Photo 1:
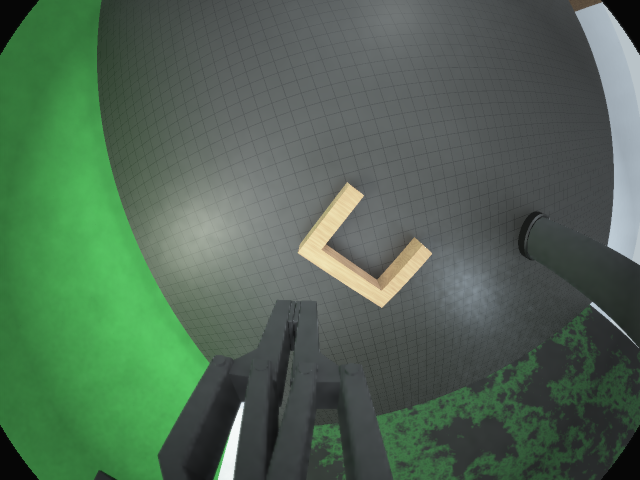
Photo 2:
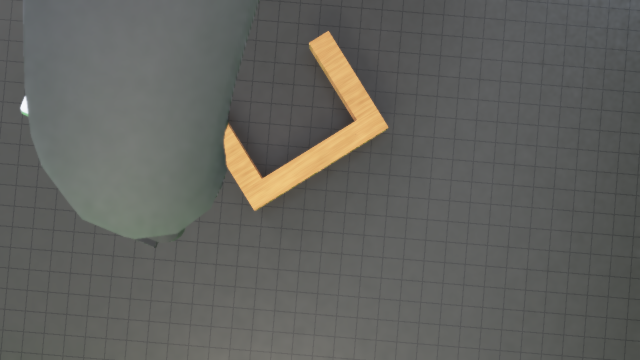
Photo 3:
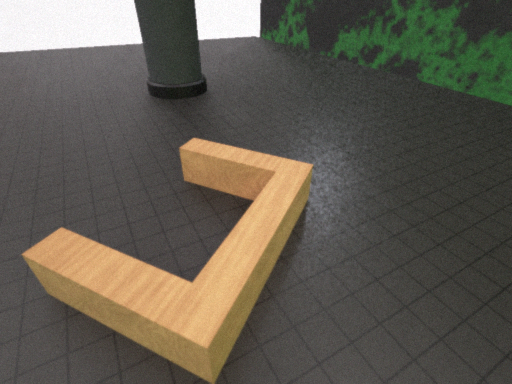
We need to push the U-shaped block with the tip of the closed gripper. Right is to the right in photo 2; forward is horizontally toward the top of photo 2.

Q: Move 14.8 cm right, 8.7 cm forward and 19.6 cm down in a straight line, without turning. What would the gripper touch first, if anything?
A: The U-shaped block
